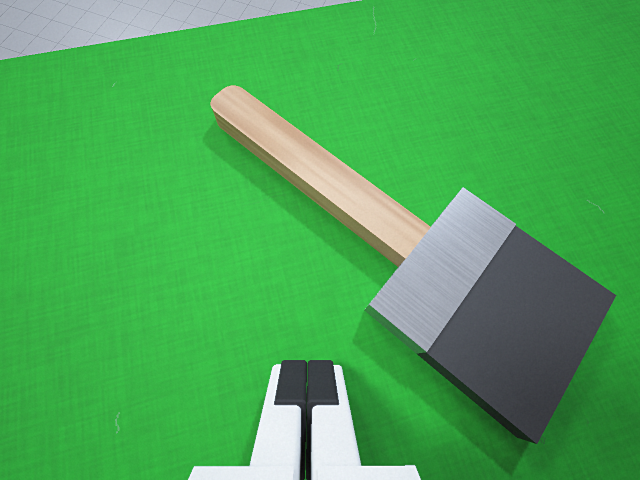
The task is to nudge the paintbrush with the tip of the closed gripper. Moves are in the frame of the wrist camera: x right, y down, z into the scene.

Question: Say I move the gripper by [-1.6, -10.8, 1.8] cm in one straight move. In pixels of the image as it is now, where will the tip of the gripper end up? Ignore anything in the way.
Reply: [268, 108]

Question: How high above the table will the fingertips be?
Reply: 2.7 cm

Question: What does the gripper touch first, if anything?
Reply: Nothing
